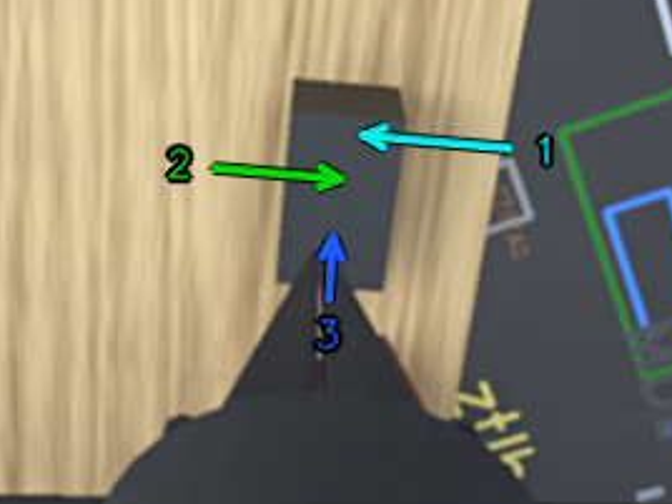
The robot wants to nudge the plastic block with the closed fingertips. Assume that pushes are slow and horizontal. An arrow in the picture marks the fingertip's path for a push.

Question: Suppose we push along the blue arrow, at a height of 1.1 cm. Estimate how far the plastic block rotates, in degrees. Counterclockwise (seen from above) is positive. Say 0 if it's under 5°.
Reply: 0
